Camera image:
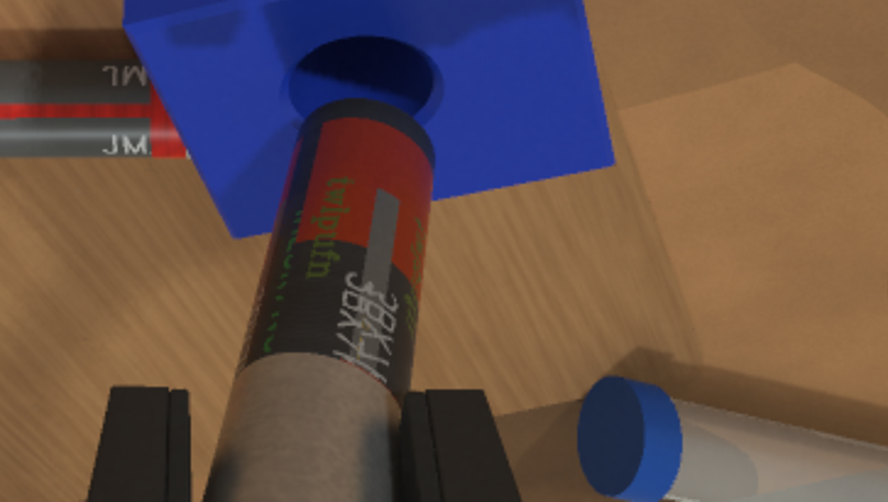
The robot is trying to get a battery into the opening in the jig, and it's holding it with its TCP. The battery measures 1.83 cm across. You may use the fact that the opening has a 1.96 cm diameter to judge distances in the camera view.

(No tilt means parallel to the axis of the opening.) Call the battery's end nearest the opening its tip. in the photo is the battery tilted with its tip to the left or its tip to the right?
right

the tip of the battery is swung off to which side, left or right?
right

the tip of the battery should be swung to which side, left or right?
left

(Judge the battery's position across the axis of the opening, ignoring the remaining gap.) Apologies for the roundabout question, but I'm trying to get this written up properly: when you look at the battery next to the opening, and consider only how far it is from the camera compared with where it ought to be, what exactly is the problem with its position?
It's too far from the camera

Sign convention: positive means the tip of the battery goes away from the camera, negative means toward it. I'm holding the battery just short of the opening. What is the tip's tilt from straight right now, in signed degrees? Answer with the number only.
11
